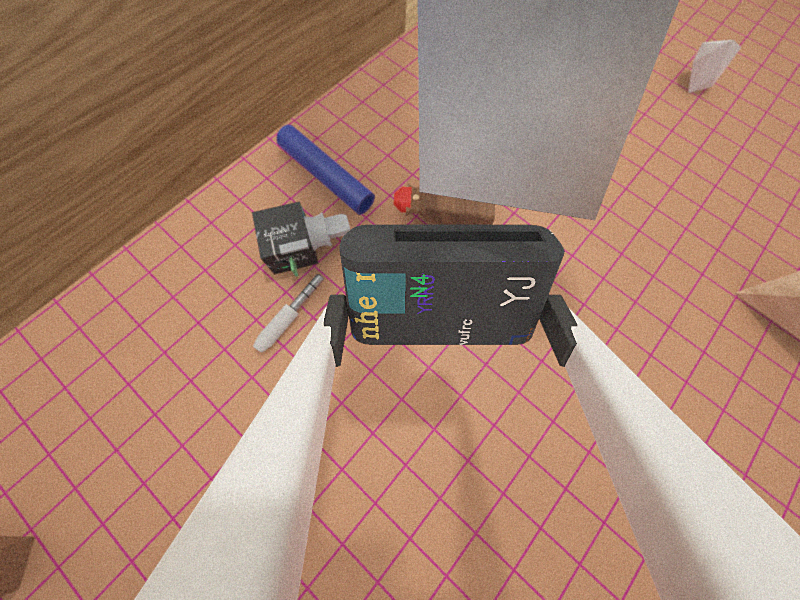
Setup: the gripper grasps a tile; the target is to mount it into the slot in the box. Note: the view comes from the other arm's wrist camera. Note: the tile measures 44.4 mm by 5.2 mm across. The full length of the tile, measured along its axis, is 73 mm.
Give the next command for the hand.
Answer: Swing the tile's tail end 3° right, pivoting on its leading end. Turn it 26° counterclockwise, as seen from its tail end. Move the tile 7.4 mm left and 7.3 mm farther from the camera. Then guide it straight in.
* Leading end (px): [501, 200]
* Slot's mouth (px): [468, 235]
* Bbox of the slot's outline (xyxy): [395, 229, 544, 240]
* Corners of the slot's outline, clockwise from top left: [395, 229], [538, 229], [544, 240], [395, 240]
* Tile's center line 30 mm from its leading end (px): [524, 61]
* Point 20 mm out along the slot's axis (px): [478, 171]
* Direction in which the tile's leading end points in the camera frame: [0.05, 0.74, 0.68]
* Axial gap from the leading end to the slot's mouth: 15.6 mm
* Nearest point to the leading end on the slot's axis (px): [475, 186]
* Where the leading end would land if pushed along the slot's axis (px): [491, 251]
